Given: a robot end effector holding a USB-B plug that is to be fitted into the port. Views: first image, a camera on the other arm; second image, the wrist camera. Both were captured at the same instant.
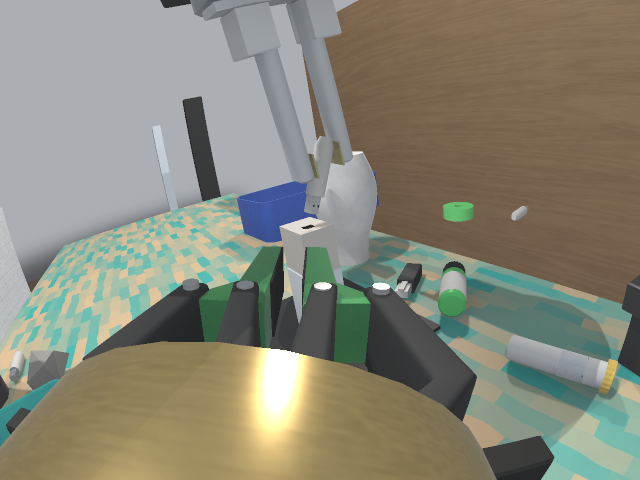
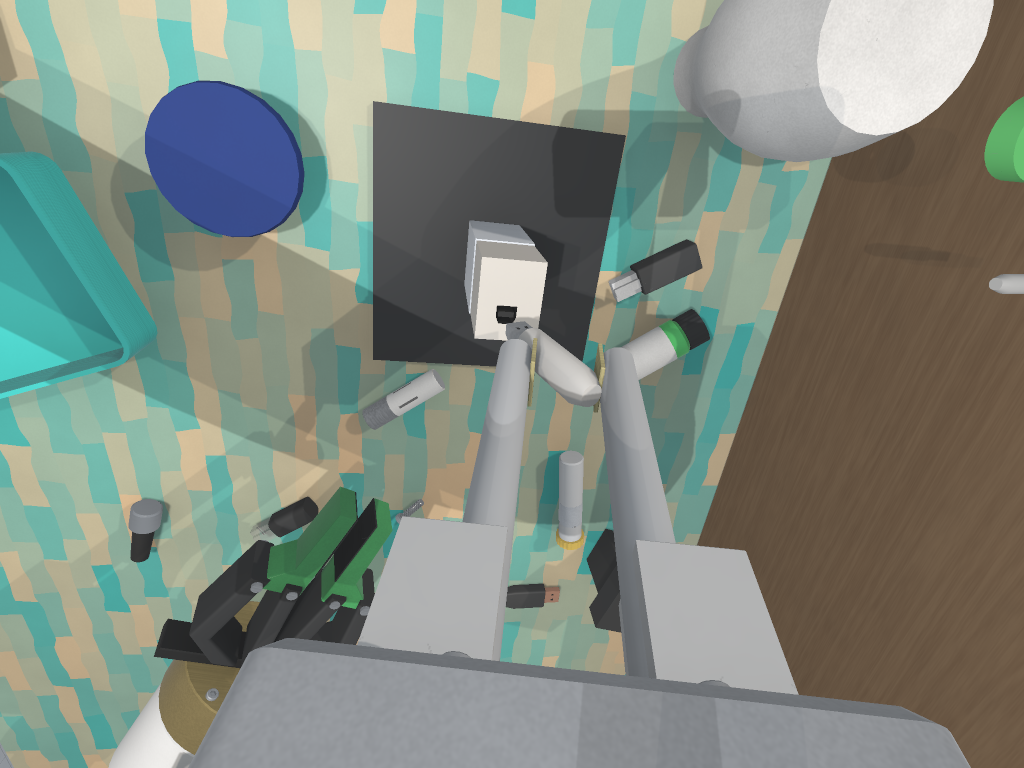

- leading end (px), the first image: (311, 213)
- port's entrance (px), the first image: (308, 227)
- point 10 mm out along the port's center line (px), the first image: (306, 213)
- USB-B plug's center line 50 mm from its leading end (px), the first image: (325, 140)
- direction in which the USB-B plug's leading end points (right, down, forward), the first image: [-0.18, 0.97, 0.18]
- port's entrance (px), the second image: (506, 315)
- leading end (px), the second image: (514, 330)
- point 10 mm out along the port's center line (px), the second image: (509, 323)
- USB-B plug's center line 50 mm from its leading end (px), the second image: (588, 392)
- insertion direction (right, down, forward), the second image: [-0.13, -0.44, 0.89]
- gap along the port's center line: 0.95 cm
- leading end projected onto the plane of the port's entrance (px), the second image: (511, 322)
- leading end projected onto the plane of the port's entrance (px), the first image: (313, 226)

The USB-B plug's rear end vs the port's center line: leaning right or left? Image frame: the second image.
right

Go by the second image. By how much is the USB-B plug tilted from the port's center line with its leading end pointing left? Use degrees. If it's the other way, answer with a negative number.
18

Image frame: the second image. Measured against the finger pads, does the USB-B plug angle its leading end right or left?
left

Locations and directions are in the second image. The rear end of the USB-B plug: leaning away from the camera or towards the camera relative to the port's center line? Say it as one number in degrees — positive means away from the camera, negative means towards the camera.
12

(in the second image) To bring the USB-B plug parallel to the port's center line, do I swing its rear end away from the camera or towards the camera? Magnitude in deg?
towards, 12°

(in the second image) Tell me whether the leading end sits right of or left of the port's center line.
right

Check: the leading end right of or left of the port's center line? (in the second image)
right

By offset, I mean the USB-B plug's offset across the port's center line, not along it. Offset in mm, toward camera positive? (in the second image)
-3.8 mm

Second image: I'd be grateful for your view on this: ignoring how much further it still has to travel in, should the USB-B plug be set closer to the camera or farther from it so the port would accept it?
closer
